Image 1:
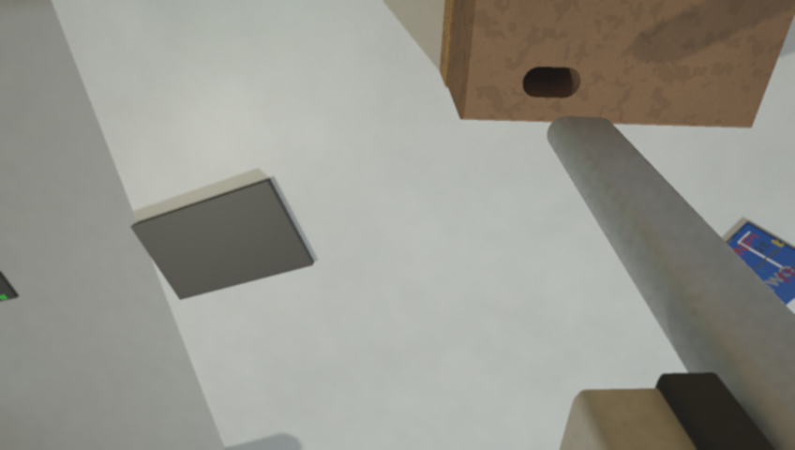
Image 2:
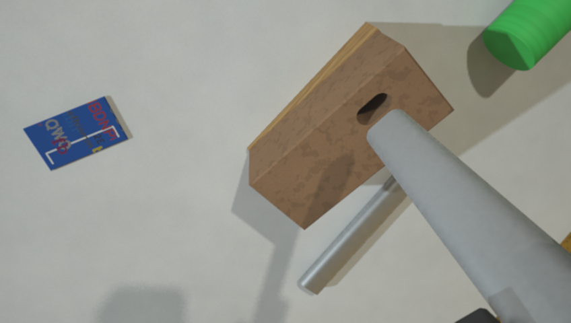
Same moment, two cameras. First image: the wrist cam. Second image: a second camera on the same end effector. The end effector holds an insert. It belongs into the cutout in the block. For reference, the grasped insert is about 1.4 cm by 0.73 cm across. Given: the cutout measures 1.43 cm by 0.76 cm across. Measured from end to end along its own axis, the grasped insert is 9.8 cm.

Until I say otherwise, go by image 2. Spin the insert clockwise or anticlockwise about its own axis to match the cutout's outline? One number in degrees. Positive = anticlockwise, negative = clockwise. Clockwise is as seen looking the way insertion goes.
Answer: 0
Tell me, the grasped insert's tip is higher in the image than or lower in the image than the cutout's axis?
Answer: Higher
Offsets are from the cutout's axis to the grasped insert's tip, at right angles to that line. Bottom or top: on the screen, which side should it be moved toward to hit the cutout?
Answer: bottom
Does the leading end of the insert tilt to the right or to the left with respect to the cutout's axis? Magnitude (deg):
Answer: 1 degree left
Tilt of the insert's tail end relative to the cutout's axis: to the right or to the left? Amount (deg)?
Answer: 1 degree right
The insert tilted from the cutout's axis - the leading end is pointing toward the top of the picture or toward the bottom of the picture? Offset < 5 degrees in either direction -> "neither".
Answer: neither
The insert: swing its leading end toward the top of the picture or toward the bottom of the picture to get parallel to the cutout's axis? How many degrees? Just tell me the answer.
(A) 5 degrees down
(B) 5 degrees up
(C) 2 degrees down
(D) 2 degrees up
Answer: D
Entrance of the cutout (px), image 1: [551, 82]
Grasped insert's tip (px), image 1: [580, 133]
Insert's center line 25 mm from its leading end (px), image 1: [621, 186]
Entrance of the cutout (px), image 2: [373, 109]
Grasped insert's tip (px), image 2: [386, 128]
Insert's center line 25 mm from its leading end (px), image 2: [420, 164]
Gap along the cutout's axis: 24.1 mm
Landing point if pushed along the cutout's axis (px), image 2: [366, 102]
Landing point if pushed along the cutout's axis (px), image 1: [549, 99]
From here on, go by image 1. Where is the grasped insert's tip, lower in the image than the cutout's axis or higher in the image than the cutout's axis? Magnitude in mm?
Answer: 4.2 mm lower
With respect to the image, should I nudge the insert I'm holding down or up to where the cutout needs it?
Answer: up
